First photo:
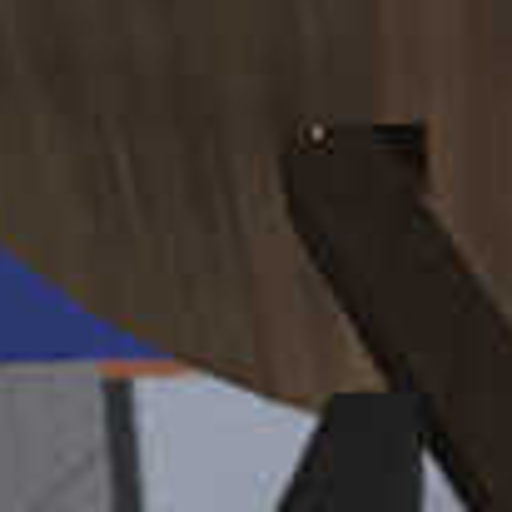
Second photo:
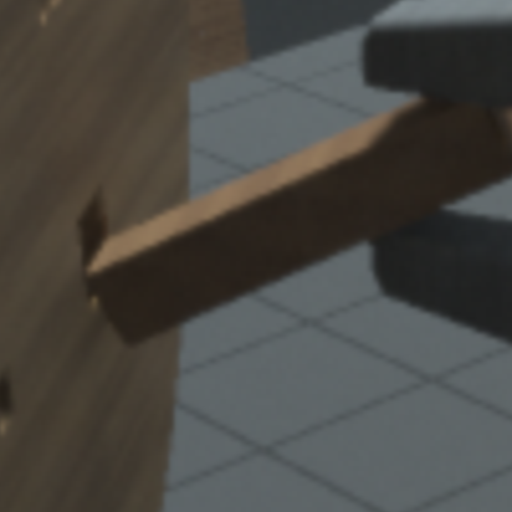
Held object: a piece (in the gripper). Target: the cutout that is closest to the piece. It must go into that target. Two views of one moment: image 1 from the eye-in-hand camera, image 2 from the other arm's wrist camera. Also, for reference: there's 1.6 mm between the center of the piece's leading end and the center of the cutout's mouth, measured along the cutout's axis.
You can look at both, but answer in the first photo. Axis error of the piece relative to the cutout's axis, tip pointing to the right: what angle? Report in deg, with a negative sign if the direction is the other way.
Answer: -23
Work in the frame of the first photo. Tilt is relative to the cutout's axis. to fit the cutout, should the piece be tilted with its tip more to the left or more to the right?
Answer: right
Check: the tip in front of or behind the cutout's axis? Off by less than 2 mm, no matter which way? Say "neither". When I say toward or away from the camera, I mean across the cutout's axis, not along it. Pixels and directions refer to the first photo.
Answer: neither
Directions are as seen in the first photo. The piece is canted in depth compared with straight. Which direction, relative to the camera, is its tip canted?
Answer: Away from the camera
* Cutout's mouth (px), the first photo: (376,163)
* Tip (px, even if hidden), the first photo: (325,166)
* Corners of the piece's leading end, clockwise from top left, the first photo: (281,149), (361,121), (368,181), (291,209)
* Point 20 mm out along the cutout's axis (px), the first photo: (381,353)
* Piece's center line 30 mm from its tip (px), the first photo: (495,430)
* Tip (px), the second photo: (113,295)
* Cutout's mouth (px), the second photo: (95,248)
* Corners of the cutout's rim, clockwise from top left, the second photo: (101,188), (112,271), (90,308), (79,224)
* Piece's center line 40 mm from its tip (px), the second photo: (496,122)
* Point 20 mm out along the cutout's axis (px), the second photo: (309,243)
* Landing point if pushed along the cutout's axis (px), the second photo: (97,295)
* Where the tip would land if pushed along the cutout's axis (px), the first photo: (325,152)
